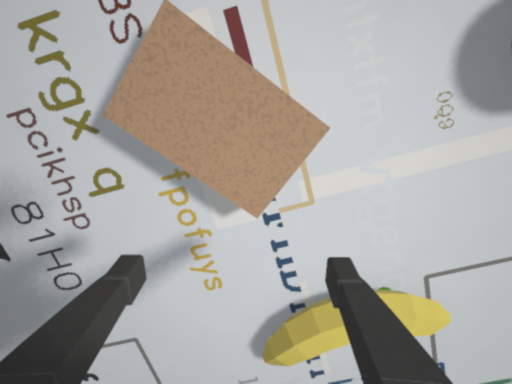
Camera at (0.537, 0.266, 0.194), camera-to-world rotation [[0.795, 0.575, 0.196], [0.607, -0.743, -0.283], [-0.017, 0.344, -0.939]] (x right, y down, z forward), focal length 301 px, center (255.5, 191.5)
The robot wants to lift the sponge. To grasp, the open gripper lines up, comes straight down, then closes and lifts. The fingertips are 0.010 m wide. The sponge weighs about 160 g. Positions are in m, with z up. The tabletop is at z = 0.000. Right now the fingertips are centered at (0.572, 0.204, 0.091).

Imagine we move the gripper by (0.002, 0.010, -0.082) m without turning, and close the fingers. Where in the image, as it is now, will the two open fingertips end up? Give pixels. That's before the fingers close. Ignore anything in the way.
(202, 186) and (313, 187)

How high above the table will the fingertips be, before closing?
0.008 m

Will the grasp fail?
Yes.
